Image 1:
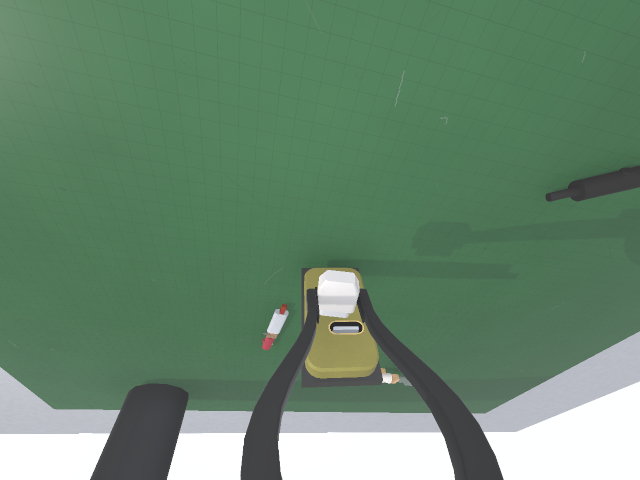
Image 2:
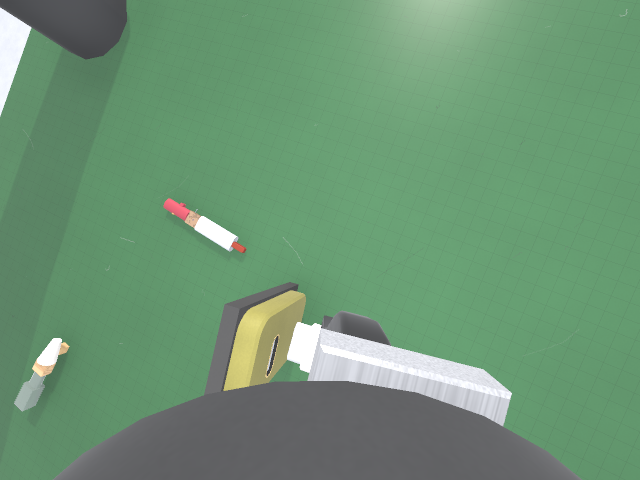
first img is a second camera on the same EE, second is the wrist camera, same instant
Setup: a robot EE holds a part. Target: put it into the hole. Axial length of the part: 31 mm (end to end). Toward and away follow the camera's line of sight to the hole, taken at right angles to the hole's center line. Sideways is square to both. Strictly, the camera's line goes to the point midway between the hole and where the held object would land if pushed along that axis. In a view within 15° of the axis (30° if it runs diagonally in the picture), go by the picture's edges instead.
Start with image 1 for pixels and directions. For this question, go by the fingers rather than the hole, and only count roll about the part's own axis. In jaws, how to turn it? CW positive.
-8°

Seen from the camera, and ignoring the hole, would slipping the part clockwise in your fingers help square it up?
No

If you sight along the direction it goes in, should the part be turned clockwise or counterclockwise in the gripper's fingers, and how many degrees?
Counterclockwise, 8 degrees

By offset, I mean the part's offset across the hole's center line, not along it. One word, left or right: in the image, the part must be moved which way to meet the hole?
right

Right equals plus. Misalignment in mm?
-8.9 mm

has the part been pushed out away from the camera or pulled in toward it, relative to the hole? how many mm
pushed out away from the camera, 4.0 mm

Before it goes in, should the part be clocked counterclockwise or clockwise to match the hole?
counterclockwise
